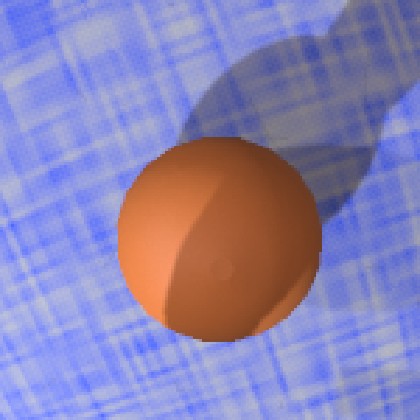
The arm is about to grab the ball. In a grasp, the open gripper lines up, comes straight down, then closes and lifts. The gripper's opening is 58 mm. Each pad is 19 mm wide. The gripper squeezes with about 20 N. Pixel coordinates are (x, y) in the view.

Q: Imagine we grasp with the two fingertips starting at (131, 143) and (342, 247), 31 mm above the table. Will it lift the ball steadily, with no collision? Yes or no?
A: Yes
